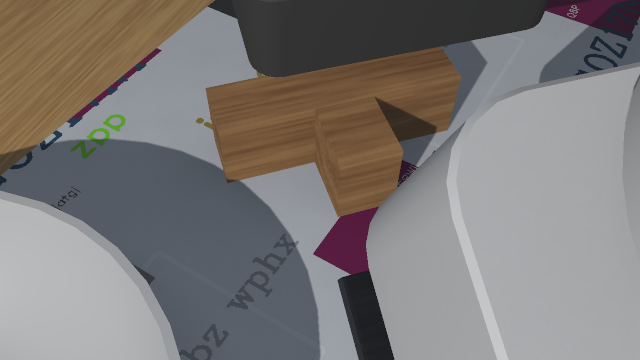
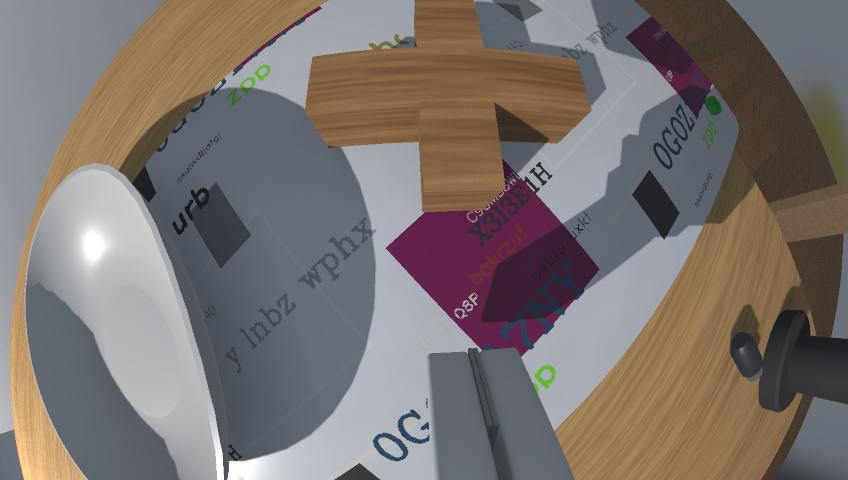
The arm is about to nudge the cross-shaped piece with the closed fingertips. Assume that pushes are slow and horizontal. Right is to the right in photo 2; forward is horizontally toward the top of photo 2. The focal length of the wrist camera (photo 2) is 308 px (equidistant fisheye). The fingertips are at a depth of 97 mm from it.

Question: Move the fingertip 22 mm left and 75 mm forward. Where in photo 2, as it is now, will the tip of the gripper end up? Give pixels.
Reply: (407, 150)

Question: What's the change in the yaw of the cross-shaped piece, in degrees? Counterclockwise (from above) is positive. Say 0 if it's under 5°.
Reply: -11

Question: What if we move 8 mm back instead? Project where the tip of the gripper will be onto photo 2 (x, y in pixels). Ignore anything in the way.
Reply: (470, 389)

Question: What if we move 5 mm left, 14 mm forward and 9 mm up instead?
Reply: (460, 334)

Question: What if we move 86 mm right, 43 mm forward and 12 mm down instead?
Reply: (644, 244)

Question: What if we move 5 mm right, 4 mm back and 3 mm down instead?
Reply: (482, 375)

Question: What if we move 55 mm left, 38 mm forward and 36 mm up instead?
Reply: (259, 246)

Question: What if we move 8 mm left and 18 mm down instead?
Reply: (443, 355)

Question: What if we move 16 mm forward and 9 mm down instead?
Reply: (467, 318)
